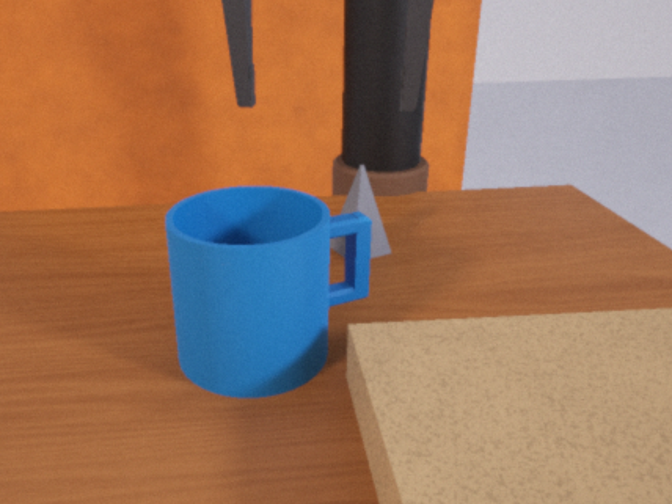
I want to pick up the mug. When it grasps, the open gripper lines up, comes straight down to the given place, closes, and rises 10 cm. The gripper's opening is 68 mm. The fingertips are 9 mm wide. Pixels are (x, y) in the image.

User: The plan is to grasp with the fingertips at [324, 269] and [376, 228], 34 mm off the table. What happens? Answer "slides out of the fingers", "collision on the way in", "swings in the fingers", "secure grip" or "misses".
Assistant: collision on the way in
